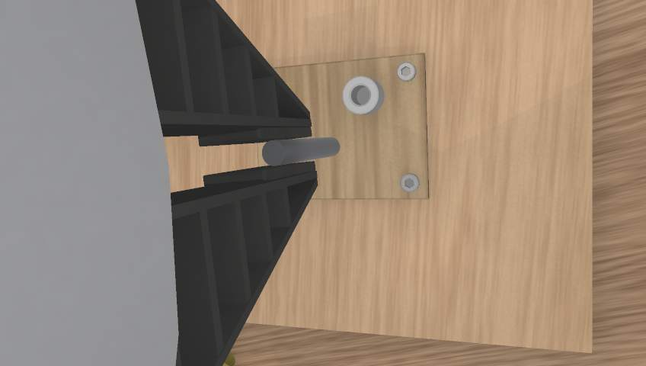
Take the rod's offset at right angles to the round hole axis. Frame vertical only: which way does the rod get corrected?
Toward the top
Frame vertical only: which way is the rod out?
Toward the bottom
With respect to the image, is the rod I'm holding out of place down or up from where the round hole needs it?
down
